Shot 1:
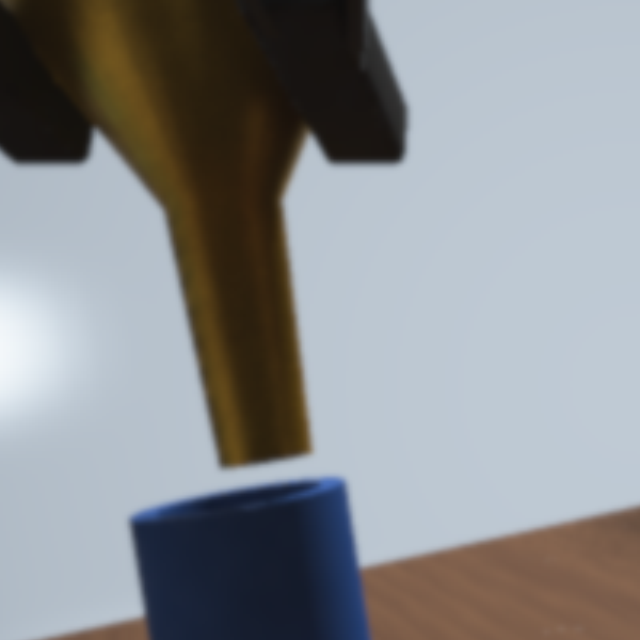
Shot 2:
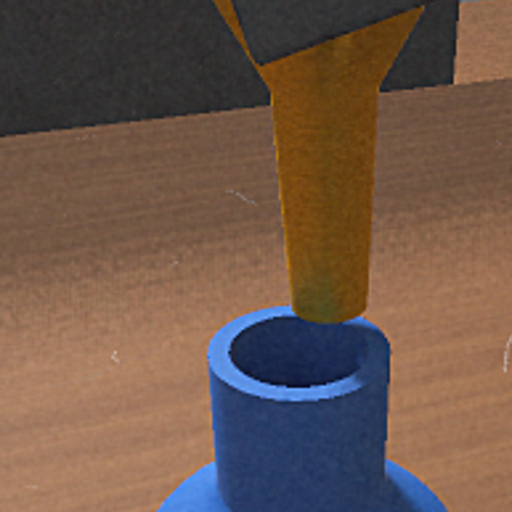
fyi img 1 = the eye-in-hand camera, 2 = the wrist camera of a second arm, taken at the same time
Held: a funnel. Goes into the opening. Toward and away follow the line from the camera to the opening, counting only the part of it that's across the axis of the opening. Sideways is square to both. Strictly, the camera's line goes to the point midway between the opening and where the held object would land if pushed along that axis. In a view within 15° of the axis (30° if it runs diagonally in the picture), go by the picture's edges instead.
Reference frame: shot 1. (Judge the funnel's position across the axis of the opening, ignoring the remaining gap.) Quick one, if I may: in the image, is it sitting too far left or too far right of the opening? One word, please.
right

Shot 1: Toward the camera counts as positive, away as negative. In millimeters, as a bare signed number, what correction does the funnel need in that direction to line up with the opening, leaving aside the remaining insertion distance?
-5

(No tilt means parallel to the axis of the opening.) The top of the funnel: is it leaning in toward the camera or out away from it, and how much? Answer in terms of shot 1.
Out away from the camera, 2 degrees
